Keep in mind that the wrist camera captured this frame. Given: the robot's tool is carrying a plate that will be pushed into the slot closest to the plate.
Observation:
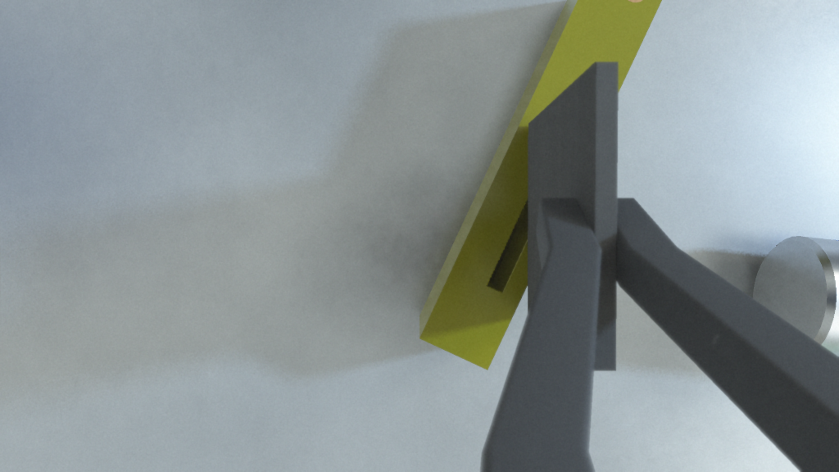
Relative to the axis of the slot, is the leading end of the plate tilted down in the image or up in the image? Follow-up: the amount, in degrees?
0°

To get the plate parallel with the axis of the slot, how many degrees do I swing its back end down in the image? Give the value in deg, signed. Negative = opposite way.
0

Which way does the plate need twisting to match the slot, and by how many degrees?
Clockwise, 25°

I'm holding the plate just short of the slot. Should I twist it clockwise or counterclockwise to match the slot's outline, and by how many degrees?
Clockwise, 25 degrees.

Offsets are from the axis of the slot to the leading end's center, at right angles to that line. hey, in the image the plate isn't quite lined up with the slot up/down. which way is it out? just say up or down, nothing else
down

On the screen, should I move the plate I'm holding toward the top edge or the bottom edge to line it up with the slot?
top

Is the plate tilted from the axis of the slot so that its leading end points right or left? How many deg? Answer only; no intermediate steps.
0°

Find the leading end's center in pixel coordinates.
(534, 219)

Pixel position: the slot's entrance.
(535, 202)

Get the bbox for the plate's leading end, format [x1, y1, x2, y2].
[527, 123, 542, 314]

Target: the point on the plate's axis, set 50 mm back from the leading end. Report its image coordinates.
(572, 218)

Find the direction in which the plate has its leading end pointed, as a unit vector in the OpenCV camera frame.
[0.00, -0.02, 1.00]

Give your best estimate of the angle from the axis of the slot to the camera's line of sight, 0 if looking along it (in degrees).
11°

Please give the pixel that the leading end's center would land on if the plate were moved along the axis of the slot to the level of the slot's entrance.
(533, 219)
